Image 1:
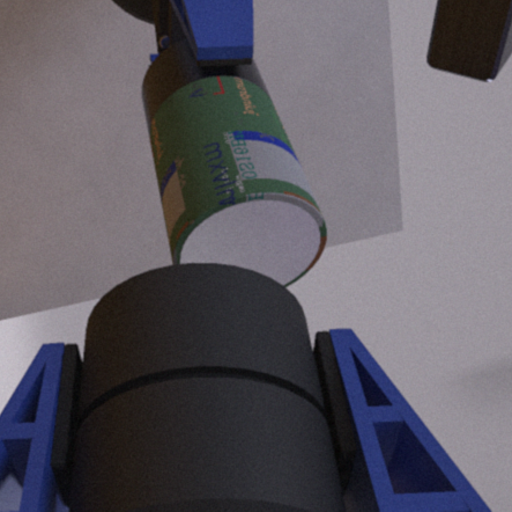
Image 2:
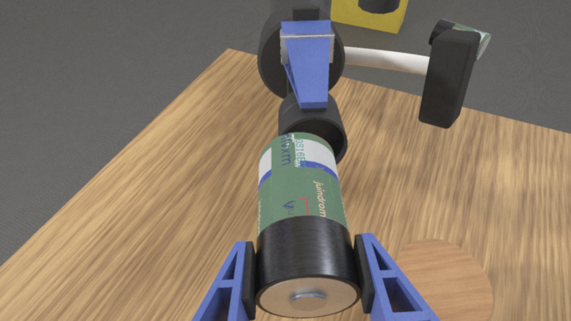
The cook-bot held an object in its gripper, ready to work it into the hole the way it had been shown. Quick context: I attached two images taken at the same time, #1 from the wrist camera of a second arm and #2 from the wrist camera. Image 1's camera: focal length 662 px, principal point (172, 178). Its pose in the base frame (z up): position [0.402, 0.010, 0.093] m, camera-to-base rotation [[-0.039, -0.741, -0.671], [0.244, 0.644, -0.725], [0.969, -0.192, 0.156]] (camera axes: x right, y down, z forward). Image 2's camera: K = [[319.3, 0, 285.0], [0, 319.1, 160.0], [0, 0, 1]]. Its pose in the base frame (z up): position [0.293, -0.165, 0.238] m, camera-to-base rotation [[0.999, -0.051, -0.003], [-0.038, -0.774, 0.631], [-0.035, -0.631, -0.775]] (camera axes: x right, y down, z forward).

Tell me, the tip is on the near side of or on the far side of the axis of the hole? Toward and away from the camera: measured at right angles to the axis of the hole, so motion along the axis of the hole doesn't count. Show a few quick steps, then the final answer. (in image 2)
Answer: Image 2: tip at (296, 160), hole at (312, 147)
Image 1: tip at (250, 252), hole at (196, 335)
Let g be the gap along the axis, d the offset away from image 2's camera, and s the offset to the right in image 2
s ≈ -8.5 mm
In image 2 it looks 4.7 mm out along the axis: 0.59 g + 0.81 d + 0.03 s = 4.7
In image 1 it looks 16.3 mm out along the axis: 0.82 g + 0.06 d + 0.57 s = 16.3
Solving: g = 26.8 mm, d = -13.4 mm
Final answer: near side
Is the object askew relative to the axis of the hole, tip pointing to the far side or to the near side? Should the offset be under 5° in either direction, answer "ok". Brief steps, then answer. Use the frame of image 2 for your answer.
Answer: Tip at (296, 160)
50 mm back along its center line: (305, 266)
If it were straight, that would be at (303, 256)
The difference has a component of 11.1 px to the far side
At about 1.83 px/mm, that's 11.1 / 1.83 = 6.1 mm
Its tail end leans asin(6.1 / 50) = 7° that way, so its tip points to the near side
Final answer: near side
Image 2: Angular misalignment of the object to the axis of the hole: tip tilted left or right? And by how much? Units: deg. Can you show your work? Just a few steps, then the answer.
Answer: Tip at (296, 160)
50 mm back along its center line: (305, 266)
If it were straight, that would be at (303, 256)
The difference has a component of 0.4 px right
At about 3.07 px/mm, that's 0.4 / 3.07 = 0.1 mm
Its tail end leans asin(0.1 / 50) = 0° that way
Final answer: 0°
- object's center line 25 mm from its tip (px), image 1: (226, 173)
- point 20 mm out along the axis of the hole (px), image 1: (191, 247)
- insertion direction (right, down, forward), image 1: [0.02, 0.66, -0.75]
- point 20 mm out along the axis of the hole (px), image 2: (316, 171)
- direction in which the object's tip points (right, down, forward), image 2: [-0.03, -0.70, 0.71]
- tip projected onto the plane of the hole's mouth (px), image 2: (294, 128)
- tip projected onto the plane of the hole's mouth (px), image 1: (267, 365)
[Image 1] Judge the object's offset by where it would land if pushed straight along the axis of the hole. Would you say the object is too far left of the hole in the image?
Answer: No
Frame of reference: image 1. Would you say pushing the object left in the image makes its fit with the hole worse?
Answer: No
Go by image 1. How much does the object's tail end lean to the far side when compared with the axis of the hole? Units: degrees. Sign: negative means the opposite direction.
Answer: -1
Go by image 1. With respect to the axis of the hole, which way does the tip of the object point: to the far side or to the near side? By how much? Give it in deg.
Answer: 1° to the far side
